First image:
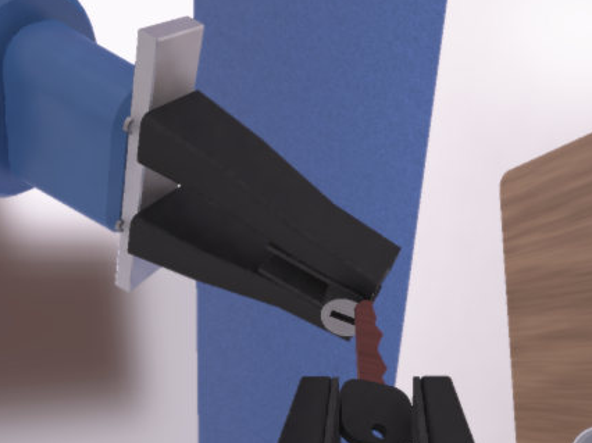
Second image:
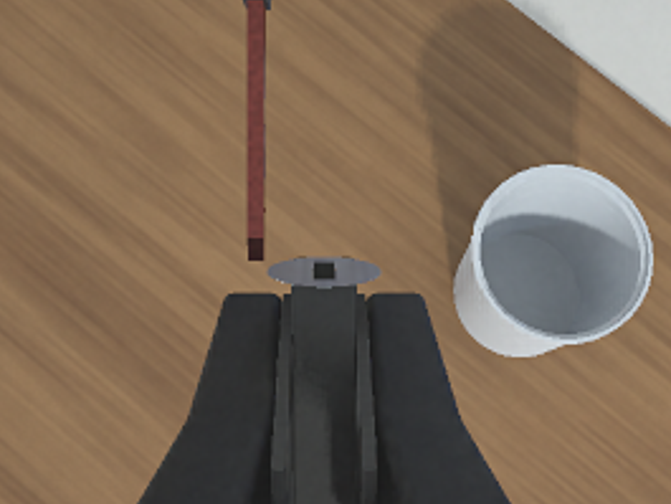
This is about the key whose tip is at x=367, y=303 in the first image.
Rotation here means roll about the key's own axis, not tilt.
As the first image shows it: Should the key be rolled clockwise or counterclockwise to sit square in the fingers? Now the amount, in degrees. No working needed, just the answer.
22° counterclockwise
